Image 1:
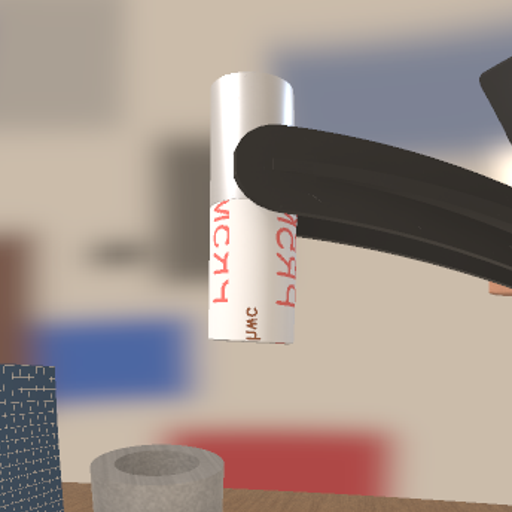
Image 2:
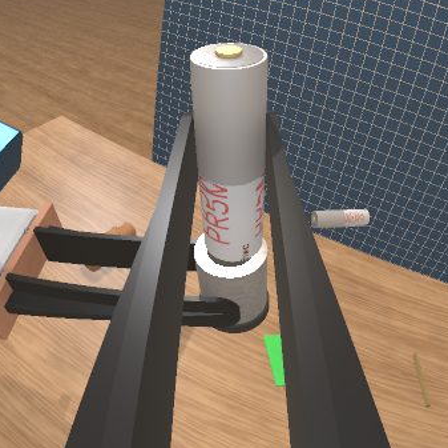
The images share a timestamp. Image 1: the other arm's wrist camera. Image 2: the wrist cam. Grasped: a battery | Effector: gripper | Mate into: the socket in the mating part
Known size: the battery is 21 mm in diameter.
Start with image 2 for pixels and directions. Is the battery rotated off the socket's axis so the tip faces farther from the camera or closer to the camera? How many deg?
Farther, 1 degree
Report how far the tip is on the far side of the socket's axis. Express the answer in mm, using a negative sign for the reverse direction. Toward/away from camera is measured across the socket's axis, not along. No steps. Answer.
-23.6
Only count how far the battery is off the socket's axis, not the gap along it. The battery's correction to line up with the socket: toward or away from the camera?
Away
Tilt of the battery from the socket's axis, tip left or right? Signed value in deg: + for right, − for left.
-1
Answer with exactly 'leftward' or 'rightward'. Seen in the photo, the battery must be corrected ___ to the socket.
leftward
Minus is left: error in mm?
1.4 mm
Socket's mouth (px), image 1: (156, 461)
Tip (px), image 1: (250, 341)
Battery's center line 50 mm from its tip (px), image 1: (253, 153)
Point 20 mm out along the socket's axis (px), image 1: (155, 382)
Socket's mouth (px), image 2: (230, 249)
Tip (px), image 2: (233, 240)
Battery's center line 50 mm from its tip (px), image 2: (230, 119)
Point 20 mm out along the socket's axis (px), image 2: (228, 217)
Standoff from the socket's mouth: 29.8 mm
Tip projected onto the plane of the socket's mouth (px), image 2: (236, 290)
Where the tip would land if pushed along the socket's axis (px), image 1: (246, 456)
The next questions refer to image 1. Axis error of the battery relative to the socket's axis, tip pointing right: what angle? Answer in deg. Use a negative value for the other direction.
-1
